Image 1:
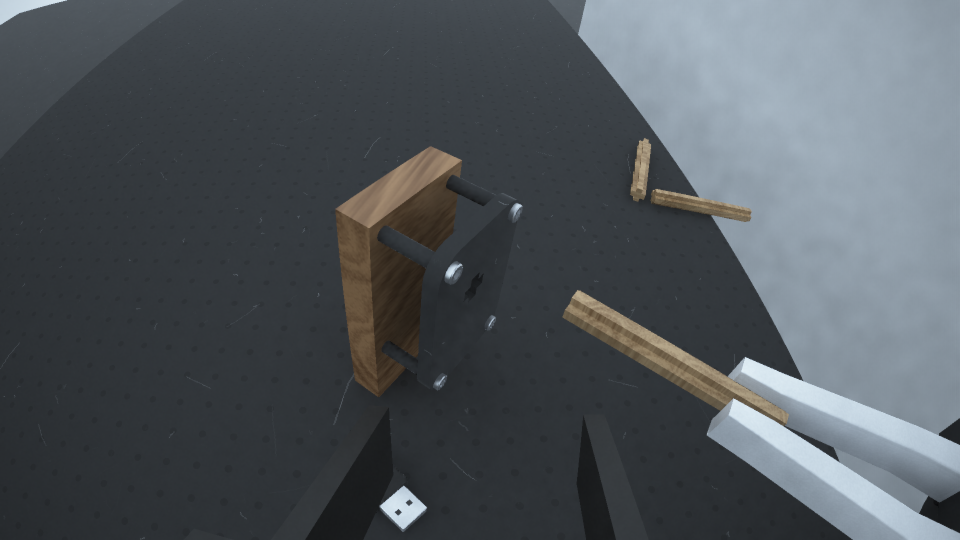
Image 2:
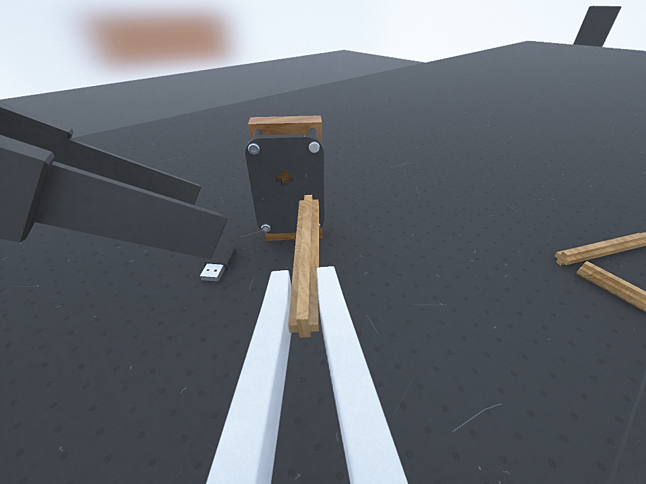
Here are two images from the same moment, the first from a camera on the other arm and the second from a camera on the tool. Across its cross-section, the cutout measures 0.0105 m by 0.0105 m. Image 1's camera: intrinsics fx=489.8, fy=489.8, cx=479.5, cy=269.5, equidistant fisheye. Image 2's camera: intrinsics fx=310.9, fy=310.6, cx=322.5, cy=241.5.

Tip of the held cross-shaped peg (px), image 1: [571, 303]
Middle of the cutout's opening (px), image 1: [473, 287]
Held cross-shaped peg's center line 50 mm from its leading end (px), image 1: [707, 383]
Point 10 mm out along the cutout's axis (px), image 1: [501, 302]
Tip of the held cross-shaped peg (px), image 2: [309, 203]
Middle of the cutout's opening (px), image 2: [284, 178]
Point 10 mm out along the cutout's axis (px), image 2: [283, 186]
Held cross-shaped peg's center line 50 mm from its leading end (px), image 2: [306, 269]
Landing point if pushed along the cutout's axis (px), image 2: [308, 178]
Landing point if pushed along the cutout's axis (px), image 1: [496, 263]
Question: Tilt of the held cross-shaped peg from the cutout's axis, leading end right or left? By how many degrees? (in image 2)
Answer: Right, 2.6°
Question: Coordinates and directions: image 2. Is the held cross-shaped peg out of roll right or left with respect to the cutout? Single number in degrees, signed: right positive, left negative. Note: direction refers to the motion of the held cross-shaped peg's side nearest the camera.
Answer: -3.2
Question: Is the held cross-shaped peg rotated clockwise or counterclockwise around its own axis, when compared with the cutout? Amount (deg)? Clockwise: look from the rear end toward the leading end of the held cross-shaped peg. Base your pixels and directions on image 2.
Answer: Counterclockwise, 3.2°
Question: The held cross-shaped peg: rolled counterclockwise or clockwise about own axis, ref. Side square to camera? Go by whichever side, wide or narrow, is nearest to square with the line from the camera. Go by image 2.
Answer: Counterclockwise
